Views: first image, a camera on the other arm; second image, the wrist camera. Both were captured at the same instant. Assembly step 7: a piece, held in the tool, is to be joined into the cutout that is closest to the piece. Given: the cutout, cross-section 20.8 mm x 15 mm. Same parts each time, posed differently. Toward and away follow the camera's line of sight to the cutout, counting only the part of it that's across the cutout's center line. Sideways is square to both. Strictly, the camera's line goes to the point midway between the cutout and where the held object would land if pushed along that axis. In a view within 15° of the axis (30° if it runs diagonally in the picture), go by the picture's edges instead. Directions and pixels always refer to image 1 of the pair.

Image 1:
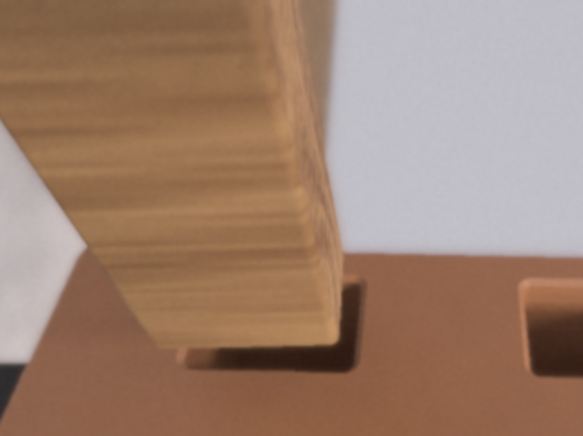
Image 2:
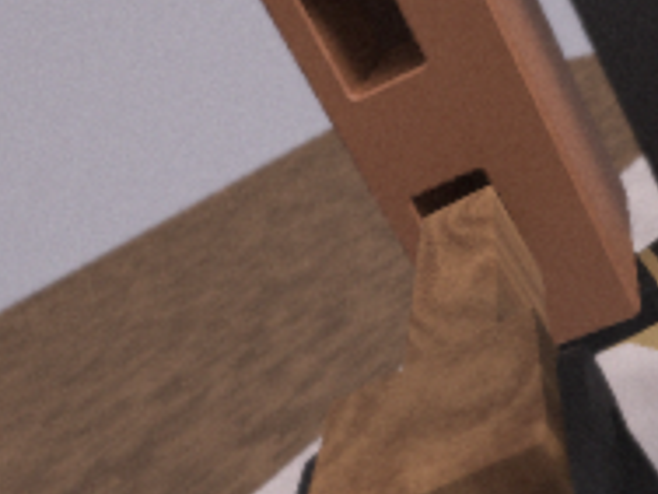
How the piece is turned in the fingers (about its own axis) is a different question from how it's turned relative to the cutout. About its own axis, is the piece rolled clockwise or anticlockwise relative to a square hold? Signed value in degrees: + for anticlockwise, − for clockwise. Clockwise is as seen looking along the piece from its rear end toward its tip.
+3

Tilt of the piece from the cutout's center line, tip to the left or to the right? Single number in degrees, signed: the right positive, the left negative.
+3

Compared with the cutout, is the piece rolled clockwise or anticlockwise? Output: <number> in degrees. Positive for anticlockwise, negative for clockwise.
+2

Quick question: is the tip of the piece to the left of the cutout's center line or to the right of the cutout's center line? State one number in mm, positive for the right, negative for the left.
-1.7

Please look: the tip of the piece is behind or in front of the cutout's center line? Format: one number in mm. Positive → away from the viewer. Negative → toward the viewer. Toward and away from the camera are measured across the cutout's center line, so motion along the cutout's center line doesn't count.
-2.2

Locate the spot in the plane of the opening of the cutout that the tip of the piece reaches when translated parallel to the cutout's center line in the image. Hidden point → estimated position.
(265, 336)

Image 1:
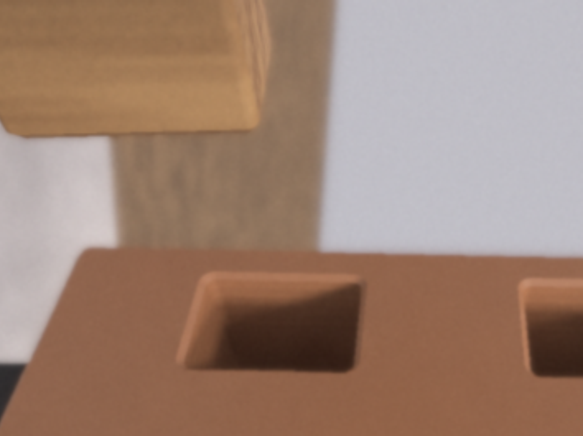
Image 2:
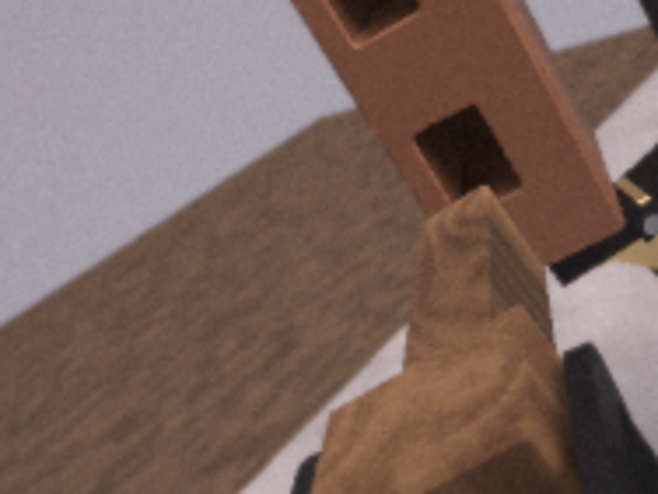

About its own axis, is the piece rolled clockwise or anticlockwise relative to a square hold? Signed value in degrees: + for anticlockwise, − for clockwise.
+7

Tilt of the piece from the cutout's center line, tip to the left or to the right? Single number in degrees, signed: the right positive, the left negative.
0

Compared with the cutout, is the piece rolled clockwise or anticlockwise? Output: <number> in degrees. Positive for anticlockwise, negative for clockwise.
+4

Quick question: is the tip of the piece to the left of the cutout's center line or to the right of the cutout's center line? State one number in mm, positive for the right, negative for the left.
-5.1

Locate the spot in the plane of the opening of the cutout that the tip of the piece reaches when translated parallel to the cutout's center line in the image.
(232, 320)
